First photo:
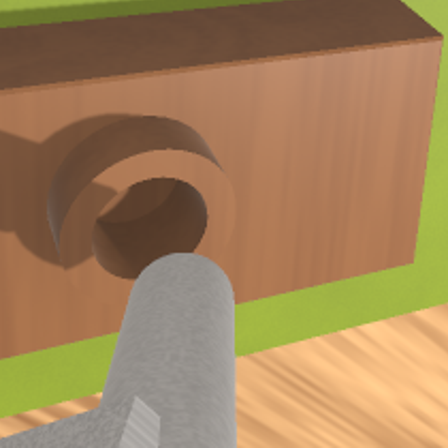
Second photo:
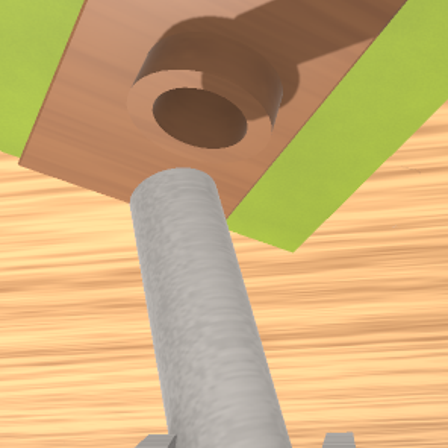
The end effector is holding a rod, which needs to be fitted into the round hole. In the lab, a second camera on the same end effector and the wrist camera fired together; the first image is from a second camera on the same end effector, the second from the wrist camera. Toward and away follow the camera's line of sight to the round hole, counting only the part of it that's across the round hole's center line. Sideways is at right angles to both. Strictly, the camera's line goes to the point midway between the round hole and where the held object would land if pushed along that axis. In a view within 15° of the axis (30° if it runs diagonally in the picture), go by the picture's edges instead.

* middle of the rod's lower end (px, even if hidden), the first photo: (182, 301)
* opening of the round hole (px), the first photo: (150, 229)
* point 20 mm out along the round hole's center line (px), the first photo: (181, 297)
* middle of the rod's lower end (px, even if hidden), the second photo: (172, 191)
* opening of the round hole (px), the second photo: (200, 119)
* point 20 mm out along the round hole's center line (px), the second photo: (174, 188)
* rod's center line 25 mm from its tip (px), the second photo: (193, 281)
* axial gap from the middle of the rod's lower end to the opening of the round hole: 21.0 mm
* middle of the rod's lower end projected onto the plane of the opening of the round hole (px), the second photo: (200, 119)
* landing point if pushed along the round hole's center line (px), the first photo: (150, 229)
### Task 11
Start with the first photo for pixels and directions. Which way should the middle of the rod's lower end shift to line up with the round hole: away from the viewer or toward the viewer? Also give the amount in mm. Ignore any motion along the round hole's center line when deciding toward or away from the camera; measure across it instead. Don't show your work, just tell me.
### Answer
0.1 mm away
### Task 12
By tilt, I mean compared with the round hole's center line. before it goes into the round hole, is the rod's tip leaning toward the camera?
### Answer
no
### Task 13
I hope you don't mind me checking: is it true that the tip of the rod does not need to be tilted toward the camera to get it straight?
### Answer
No
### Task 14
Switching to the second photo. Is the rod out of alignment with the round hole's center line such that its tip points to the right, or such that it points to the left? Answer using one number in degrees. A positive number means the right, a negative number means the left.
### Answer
-22
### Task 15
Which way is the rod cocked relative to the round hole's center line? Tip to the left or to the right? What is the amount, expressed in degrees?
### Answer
22 degrees left
